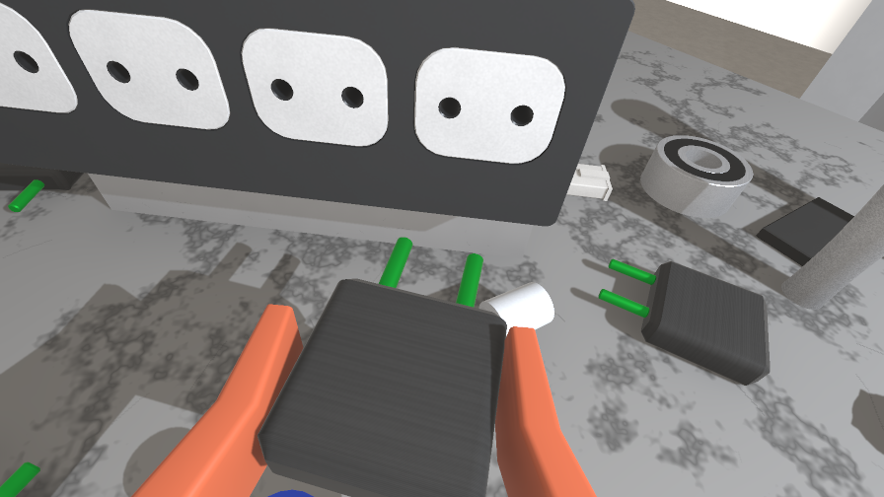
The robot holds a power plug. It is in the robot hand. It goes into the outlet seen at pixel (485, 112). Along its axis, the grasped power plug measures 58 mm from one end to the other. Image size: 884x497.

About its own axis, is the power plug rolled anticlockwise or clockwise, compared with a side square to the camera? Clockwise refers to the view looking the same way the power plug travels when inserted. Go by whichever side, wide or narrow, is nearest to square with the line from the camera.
Anticlockwise

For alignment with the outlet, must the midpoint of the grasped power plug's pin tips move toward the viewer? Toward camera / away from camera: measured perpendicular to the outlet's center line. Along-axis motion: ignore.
Yes

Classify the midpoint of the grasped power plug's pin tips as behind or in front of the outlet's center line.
Behind

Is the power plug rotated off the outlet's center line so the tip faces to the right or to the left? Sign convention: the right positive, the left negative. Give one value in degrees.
7

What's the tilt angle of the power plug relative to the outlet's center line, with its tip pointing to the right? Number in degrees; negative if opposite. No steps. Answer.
7

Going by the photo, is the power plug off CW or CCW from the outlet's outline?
It's off 2° CW.

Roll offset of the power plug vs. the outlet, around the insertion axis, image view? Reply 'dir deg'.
cw 2

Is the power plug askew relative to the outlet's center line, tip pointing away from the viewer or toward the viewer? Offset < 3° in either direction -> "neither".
neither
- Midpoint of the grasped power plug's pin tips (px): [440, 249]
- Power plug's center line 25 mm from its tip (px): [415, 327]
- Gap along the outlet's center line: 0.026 m
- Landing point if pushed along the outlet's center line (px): [448, 189]
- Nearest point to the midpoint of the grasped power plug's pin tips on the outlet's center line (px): [483, 169]
